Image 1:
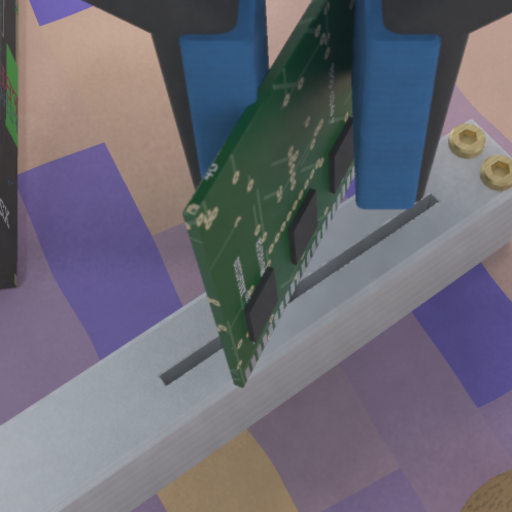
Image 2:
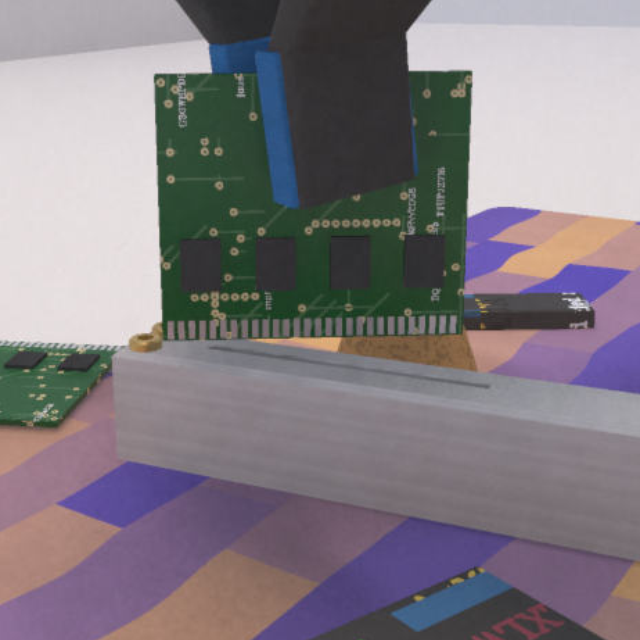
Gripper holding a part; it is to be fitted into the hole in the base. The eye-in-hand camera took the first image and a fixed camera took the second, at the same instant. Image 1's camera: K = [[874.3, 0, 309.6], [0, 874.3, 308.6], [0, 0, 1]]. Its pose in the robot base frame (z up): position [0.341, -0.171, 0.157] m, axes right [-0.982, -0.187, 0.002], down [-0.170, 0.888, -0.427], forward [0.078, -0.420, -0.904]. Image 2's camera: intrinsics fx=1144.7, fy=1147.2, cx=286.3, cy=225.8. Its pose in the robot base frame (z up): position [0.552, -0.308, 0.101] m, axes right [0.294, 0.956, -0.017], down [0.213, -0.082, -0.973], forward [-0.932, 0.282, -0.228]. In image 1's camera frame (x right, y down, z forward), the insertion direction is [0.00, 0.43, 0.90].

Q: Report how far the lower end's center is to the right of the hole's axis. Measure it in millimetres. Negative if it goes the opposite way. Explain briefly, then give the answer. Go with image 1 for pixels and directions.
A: Lower end at (316, 239), hole at (305, 284)
Gap along the axis ≈ 6.2 mm
Pushed straight in, it lands at (316, 256)
Its miss has a component of 10.6 px right
Scale that way ≈ 5.81 px/mm
Offset = 10.6 / 5.81 = 1.8 mm
Answer: 1.8
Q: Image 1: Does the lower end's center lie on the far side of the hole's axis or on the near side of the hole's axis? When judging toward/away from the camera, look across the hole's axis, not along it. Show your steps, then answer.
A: Image 1: lower end at (316, 239), hole at (305, 284)
Image 2: lower end at (313, 336), hole at (342, 365)
Let g be the gap along the axis, d the offset away from image 1's camera, and s the offset to the right in image 1
s ≈ 1.8 mm
In image 1 it looks 7.5 mm out along the axis: 0.45 g + 0.89 d - 0.01 s = 7.5
In image 2 it looks 5.4 mm out along the axis: 0.94 g - 0.17 d + 0.3 s = 5.4
Solving: g = 6.1 mm, d = 5.3 mm
Answer: Far side
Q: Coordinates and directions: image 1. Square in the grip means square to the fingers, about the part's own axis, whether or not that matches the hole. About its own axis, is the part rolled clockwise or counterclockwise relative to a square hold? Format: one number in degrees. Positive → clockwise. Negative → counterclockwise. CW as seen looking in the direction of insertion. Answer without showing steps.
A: 25
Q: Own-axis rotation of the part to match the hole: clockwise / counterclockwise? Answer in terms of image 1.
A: Clockwise
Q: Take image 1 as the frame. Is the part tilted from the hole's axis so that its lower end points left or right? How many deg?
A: 2° right
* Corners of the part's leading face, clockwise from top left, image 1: (378, 113), (386, 116), (245, 384), (236, 380)
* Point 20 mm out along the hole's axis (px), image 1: (305, 223)
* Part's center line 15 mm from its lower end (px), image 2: (313, 261)
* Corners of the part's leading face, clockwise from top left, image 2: (167, 338), (456, 332), (458, 335), (167, 341)
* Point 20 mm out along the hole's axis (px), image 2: (341, 265)
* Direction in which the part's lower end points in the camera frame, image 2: [0.00, 0.97, 0.25]
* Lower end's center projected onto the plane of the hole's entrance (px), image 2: (313, 367)
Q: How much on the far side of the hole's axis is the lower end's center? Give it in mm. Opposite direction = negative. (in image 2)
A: -1.0
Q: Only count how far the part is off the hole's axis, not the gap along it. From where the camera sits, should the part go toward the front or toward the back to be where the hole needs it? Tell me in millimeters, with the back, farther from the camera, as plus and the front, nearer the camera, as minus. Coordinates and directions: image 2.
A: +1.0 mm
